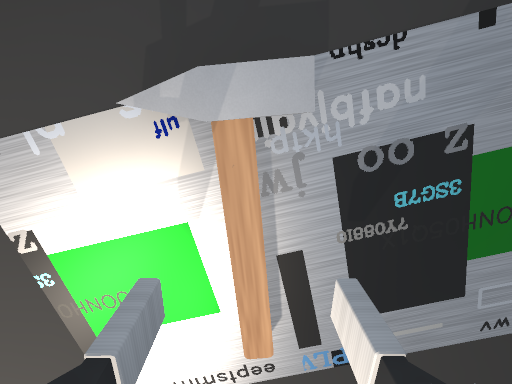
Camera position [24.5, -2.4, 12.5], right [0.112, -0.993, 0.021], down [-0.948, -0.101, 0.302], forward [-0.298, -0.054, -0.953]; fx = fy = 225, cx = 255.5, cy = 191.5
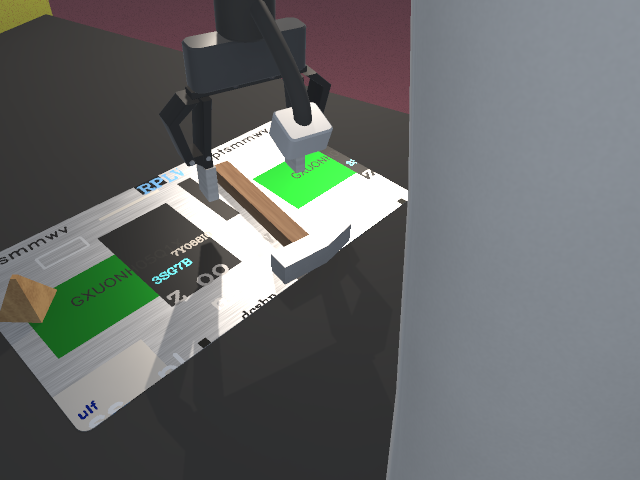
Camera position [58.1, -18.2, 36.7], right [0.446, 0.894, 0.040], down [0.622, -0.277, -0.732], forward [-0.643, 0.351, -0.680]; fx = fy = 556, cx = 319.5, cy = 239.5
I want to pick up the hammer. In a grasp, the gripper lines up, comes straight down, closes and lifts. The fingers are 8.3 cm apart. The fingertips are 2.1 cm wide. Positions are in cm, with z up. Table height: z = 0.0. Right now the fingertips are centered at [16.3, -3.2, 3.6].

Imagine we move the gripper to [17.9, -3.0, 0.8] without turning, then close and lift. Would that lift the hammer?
Yes.
